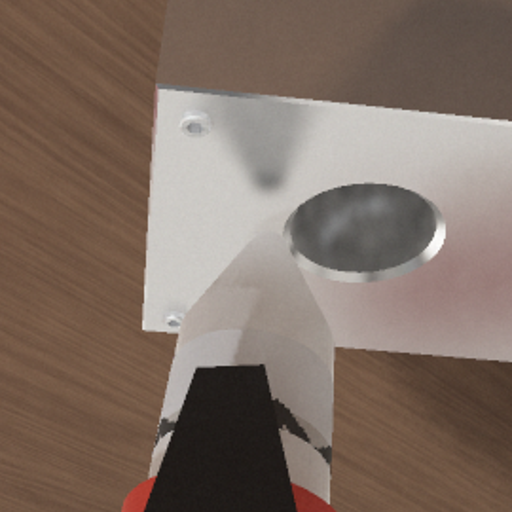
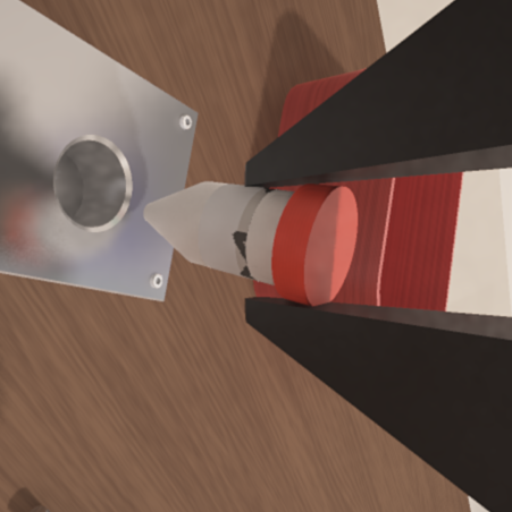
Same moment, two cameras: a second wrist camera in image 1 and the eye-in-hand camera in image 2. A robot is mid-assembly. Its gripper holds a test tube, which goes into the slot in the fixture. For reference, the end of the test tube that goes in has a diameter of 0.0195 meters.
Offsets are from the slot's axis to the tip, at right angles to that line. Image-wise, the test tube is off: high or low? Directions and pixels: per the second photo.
Low
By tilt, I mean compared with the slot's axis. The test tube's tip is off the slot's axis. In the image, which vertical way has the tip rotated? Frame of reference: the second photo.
Up
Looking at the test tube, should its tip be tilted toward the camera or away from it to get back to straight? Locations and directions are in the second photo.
away
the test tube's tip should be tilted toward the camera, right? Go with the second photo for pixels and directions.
no
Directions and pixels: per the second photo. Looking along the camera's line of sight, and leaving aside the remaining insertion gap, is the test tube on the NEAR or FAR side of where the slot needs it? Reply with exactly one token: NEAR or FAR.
FAR
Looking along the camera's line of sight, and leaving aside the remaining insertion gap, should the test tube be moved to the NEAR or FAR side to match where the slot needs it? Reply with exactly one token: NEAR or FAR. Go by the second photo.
NEAR
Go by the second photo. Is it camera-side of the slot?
No.
